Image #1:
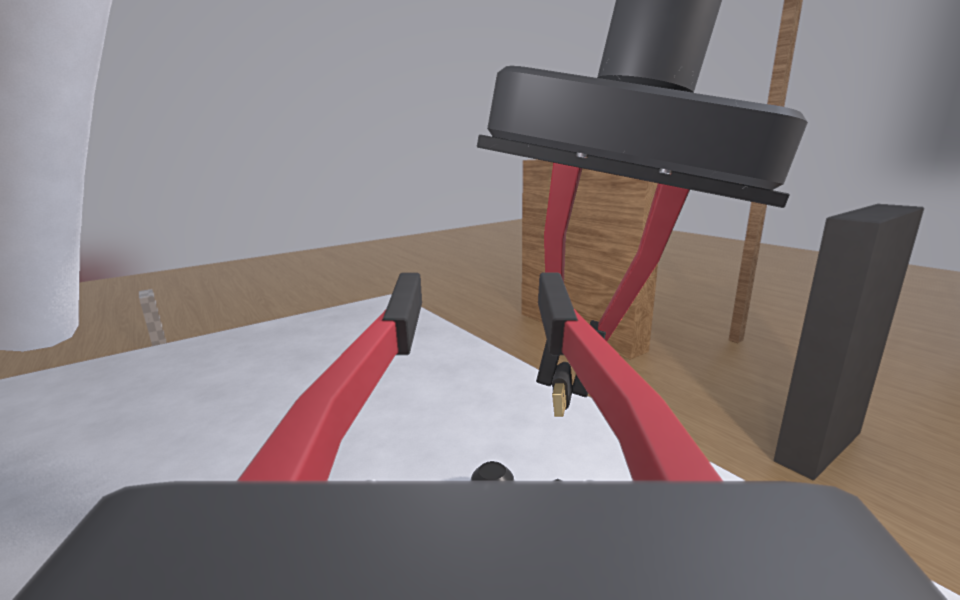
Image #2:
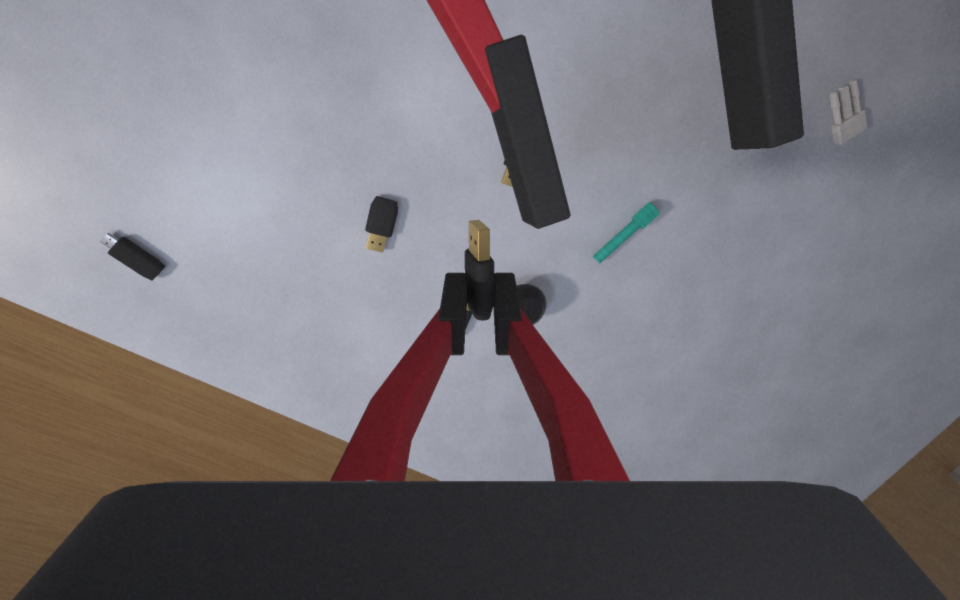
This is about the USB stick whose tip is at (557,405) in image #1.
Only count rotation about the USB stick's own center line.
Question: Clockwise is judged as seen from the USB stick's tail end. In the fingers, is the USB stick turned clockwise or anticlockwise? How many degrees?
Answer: 19° clockwise
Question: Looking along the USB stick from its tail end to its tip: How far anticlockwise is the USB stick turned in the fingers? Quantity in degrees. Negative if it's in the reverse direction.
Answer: -19
